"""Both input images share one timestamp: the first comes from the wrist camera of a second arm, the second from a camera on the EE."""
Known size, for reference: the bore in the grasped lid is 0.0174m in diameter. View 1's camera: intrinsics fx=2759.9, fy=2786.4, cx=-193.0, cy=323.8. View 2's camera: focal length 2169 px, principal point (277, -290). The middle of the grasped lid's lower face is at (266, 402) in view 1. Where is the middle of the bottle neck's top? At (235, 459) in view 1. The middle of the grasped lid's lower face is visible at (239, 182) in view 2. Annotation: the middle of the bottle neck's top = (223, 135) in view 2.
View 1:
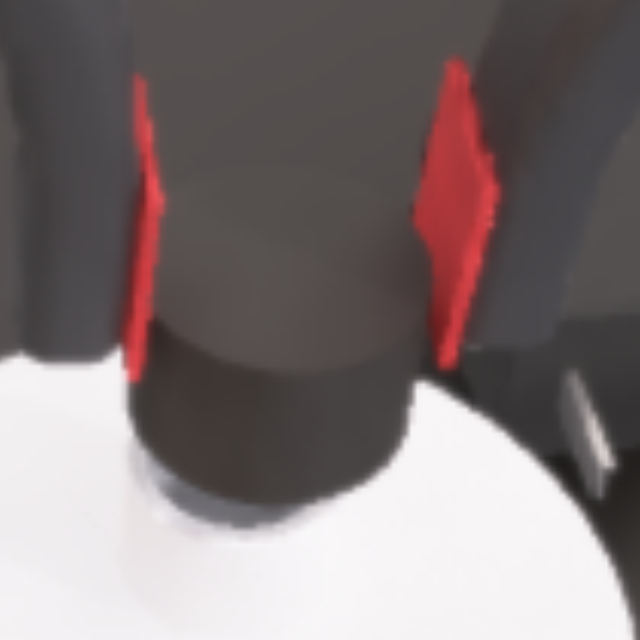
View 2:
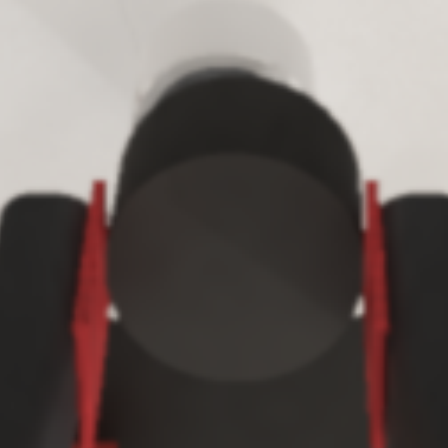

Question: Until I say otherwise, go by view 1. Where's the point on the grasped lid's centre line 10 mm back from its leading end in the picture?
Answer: (278, 302)
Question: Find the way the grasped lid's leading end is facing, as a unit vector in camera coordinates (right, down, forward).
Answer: [0.03, 0.71, 0.70]
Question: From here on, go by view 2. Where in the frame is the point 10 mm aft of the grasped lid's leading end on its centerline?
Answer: (236, 245)
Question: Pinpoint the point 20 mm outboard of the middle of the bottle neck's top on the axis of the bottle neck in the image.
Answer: (216, 255)
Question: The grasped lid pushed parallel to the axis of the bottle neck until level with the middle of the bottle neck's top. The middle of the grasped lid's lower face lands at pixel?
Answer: (241, 143)
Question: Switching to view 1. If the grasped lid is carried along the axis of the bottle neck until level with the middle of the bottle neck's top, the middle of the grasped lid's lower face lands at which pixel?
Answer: (257, 467)
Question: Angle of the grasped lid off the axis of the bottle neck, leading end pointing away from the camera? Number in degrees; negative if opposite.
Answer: 0.3
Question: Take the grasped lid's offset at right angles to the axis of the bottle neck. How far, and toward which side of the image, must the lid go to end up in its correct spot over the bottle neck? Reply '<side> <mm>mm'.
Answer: left 1.7mm
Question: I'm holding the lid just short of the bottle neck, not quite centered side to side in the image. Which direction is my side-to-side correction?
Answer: Leftward.
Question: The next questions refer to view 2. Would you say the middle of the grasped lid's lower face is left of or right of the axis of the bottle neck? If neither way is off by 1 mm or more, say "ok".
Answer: Right
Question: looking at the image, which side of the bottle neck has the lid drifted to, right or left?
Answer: right
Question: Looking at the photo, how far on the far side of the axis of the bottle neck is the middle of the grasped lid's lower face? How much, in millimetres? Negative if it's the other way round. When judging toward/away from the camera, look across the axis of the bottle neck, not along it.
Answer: 0.8
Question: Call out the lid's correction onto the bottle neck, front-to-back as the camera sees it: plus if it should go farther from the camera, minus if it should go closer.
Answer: -0.8 mm
